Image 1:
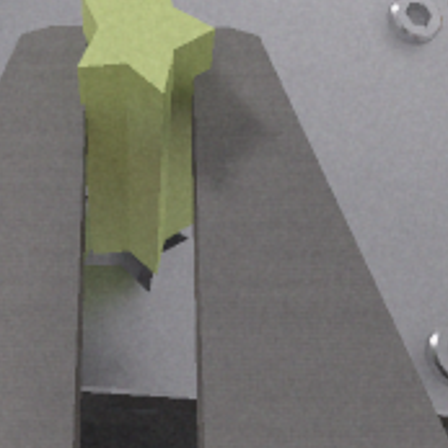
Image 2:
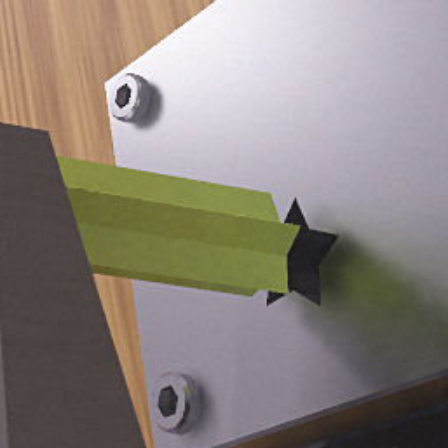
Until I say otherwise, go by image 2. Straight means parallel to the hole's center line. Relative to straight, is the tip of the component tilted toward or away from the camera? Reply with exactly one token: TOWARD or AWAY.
TOWARD

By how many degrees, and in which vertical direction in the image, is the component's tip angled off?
4° up

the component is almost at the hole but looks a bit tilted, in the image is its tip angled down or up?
its tip is angled up.

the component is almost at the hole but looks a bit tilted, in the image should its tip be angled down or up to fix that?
its tip should be angled down.
